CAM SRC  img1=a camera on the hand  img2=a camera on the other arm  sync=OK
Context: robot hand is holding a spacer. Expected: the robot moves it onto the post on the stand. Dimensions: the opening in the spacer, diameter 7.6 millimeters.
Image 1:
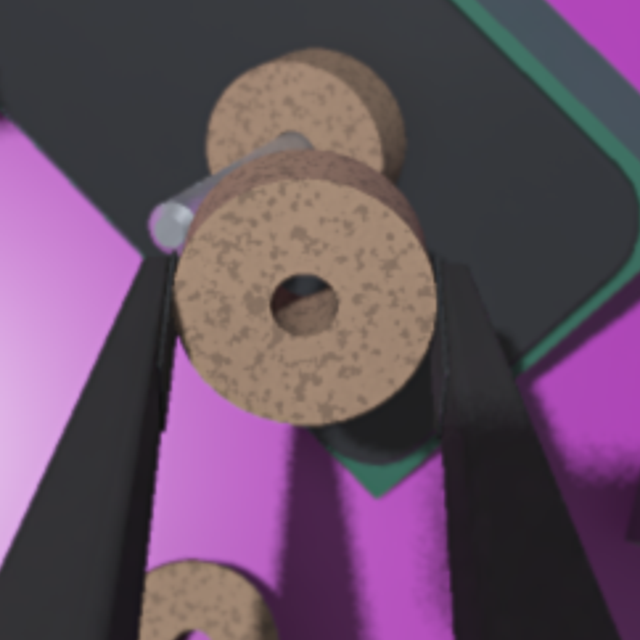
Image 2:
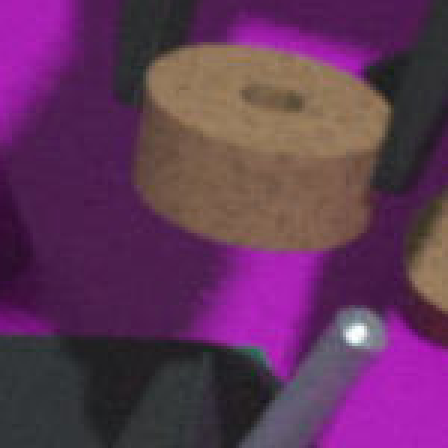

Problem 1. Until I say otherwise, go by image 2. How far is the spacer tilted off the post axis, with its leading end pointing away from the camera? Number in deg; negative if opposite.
-2

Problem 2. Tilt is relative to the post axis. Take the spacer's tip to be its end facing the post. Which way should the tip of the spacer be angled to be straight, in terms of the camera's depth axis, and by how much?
Away from the camera, 2°

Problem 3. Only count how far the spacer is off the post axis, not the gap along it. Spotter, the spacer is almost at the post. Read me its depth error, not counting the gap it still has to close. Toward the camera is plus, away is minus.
-1 mm

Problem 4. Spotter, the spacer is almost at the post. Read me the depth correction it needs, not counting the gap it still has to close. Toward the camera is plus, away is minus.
+1 mm

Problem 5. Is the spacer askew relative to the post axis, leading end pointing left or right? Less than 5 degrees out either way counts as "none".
Right

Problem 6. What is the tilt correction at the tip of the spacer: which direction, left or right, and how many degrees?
Left, 20°

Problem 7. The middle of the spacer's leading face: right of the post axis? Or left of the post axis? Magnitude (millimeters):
Left, 21 mm

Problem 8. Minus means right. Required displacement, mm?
-21 mm

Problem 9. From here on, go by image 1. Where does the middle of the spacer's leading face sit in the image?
(305, 265)

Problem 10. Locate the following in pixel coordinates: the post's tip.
(169, 232)

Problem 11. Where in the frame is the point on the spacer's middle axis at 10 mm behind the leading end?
(304, 296)

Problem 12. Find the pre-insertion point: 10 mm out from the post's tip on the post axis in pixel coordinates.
(132, 254)

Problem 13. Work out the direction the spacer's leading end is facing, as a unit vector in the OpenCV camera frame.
[0.02, -0.29, 0.96]

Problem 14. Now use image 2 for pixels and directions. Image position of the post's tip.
(369, 321)

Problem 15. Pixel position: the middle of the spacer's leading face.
(253, 191)

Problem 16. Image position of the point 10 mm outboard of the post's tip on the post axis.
(411, 265)

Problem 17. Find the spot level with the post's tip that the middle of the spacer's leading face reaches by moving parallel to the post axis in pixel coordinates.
(233, 221)

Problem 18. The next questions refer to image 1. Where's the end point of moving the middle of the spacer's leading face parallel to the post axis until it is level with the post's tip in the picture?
(320, 253)
